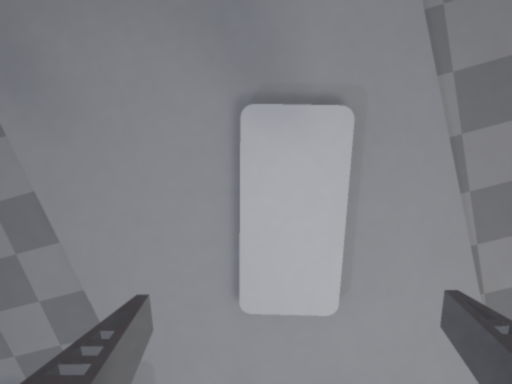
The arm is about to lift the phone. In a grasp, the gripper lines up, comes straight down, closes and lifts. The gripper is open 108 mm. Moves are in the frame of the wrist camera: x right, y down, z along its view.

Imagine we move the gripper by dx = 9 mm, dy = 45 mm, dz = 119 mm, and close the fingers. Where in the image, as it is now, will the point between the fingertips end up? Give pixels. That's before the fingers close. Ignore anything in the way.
[289, 320]

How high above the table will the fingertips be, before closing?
6 mm

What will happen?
A finger catches its edge, and pushes it aside.

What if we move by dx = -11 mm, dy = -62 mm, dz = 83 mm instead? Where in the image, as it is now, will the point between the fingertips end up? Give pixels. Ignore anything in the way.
[261, 161]

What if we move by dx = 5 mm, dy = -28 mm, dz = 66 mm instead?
[291, 221]
